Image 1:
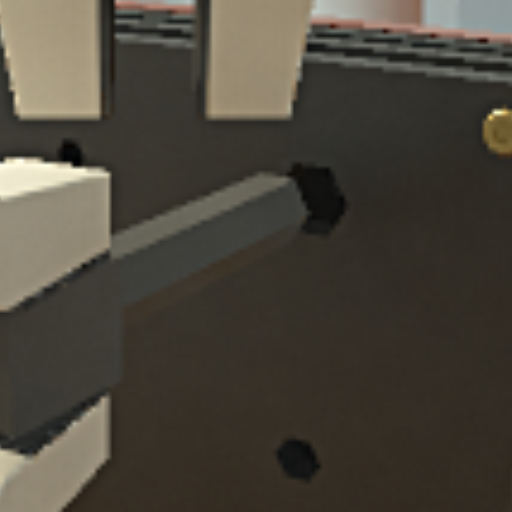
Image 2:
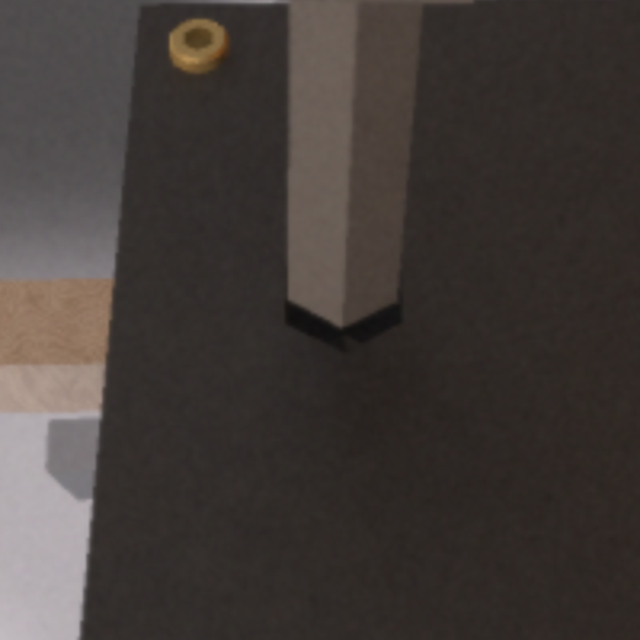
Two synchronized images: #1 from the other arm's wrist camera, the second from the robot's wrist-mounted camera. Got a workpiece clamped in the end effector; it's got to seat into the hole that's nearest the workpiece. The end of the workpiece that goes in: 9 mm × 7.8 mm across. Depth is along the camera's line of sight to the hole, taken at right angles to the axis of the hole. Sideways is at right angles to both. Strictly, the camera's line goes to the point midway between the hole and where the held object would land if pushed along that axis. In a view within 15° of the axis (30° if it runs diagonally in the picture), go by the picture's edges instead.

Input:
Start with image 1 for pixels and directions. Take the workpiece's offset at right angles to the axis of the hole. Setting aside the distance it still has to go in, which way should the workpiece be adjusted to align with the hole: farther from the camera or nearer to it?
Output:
Nearer
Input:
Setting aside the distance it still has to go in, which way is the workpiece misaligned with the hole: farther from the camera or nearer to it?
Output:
Farther
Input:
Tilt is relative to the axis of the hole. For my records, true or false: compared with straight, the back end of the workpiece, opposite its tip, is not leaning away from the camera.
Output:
False
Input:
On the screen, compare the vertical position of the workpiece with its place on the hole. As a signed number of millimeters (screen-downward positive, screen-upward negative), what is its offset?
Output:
-1 mm
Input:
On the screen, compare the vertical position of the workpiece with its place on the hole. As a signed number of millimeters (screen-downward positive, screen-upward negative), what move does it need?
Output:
+1 mm
